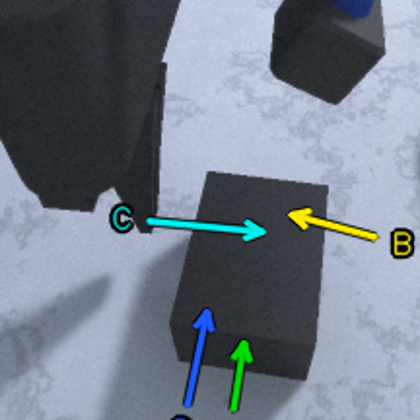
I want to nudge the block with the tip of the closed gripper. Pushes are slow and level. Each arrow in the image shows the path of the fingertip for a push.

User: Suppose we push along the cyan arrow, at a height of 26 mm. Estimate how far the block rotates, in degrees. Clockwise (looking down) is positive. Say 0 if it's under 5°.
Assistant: 23
